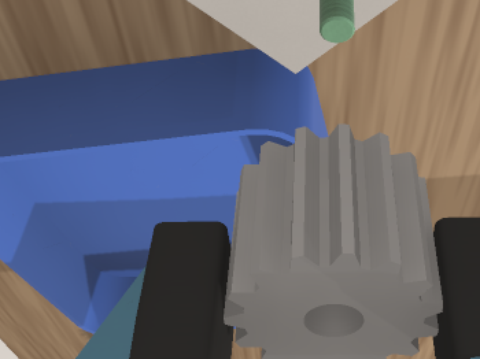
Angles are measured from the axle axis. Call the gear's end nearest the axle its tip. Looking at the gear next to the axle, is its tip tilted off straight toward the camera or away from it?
Its tip is tilted off away from the camera.

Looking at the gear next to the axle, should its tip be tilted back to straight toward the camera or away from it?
Its tip should be tilted back toward the camera.

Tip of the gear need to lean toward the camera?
Yes

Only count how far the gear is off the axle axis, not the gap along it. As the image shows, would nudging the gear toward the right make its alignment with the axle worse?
No

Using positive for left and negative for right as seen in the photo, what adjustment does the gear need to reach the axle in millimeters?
-2 mm

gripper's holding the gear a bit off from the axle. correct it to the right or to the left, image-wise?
to the right
